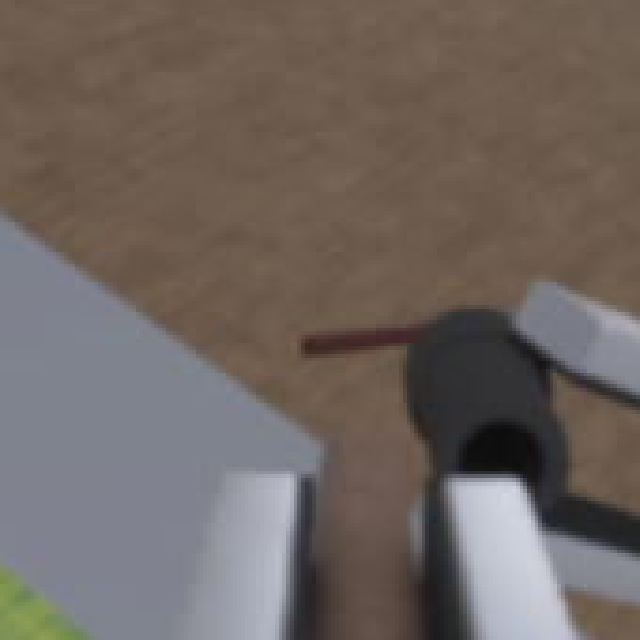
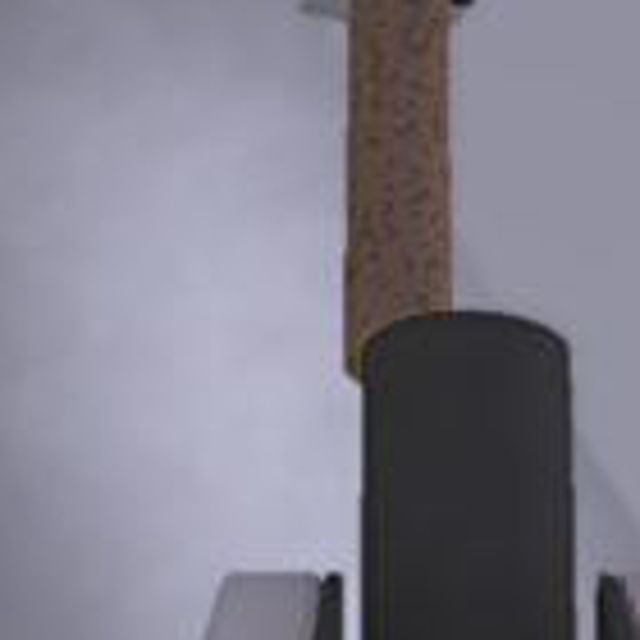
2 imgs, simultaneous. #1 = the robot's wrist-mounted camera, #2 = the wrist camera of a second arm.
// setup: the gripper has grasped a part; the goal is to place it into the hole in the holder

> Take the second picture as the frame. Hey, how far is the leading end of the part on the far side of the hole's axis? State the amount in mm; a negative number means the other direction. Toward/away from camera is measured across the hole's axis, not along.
12.5
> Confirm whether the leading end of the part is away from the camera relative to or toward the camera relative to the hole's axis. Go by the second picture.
Away
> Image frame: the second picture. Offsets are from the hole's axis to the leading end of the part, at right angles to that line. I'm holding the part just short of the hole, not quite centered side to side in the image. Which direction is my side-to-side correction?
Rightward.
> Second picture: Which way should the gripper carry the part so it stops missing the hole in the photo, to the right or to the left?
It should carry it to the right.
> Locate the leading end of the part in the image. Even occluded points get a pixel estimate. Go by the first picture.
[362, 458]
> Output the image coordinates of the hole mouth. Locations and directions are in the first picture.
[501, 464]
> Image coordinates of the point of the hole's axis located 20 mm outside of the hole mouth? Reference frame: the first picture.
[522, 528]
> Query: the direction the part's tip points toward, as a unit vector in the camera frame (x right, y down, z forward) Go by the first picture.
[-0.01, -0.35, 0.94]
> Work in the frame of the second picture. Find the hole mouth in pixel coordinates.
[466, 348]
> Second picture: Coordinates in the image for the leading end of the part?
[397, 378]
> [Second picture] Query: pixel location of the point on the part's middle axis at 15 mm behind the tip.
[398, 189]
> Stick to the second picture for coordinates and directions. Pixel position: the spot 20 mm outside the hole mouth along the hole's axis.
[465, 79]
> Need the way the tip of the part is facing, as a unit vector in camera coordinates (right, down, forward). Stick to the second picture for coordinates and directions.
[0.00, 0.97, -0.23]
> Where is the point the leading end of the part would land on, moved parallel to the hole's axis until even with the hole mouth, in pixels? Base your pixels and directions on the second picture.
[396, 415]
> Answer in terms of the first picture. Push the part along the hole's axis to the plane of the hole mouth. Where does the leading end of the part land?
[362, 450]
